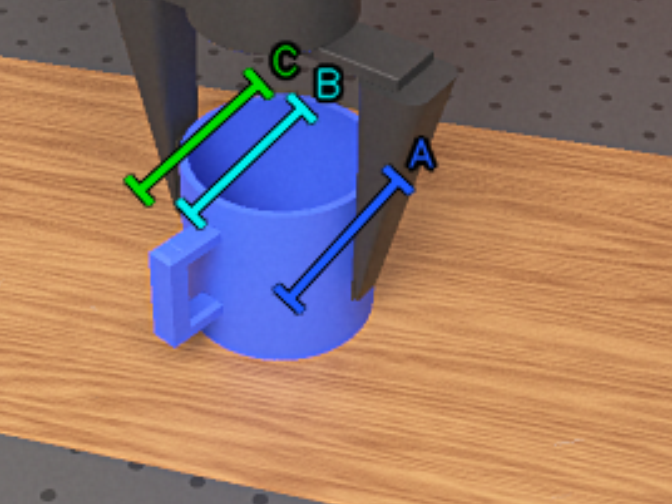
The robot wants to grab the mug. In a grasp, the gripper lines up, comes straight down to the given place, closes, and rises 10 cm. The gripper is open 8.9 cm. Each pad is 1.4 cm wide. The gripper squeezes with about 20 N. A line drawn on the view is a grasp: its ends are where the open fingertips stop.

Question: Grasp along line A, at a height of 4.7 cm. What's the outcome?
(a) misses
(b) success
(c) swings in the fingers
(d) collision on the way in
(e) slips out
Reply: e
